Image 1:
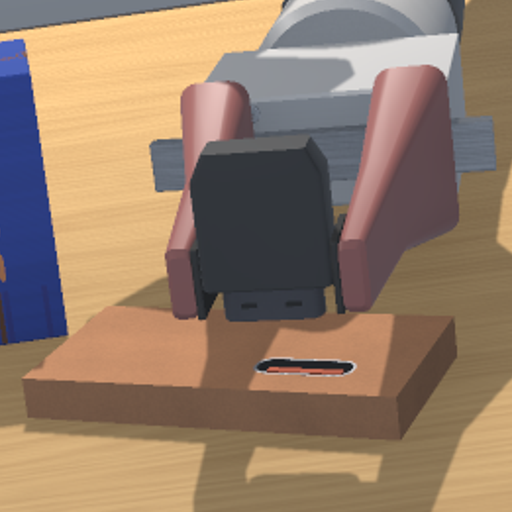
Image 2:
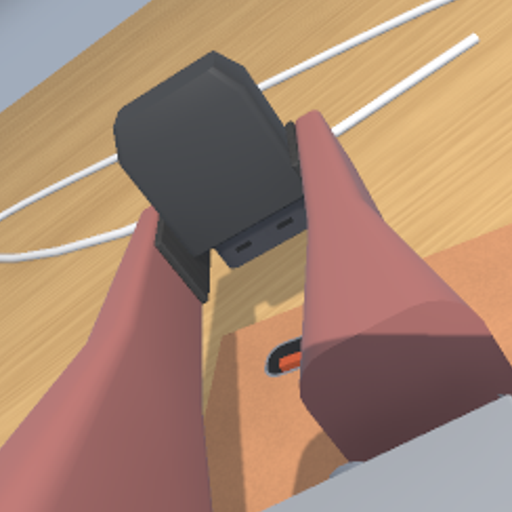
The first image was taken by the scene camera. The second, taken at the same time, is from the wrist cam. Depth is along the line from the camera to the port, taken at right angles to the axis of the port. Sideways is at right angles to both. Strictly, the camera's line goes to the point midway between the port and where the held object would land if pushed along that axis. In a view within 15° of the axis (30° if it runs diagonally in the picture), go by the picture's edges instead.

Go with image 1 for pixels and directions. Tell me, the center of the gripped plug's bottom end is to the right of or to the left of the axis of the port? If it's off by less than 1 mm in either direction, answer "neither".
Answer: left
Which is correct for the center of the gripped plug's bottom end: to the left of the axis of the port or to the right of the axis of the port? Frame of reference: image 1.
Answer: left
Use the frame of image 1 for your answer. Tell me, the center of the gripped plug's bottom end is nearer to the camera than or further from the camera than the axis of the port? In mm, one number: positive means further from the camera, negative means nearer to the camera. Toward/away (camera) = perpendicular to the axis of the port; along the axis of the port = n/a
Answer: -13.4
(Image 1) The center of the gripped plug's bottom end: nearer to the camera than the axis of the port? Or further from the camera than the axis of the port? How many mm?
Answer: nearer, 13.4 mm
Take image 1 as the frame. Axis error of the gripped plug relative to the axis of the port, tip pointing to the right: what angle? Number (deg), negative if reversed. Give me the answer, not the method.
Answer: 0
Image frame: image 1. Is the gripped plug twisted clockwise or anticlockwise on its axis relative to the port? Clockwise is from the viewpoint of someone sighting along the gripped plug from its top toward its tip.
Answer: anticlockwise
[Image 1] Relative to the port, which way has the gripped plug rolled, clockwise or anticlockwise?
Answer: anticlockwise
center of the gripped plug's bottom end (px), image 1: [275, 314]
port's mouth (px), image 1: [304, 367]
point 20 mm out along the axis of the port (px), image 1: [295, 283]
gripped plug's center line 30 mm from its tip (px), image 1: [259, 182]
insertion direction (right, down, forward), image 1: [0.14, 0.96, 0.25]
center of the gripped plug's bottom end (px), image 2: [273, 238]
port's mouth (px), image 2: [314, 346]
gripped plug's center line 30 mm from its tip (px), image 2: [189, 124]
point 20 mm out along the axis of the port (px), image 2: [261, 277]
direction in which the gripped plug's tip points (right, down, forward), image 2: [0.53, 0.75, 0.40]
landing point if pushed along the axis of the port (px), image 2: [317, 298]
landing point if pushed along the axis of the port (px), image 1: [284, 391]
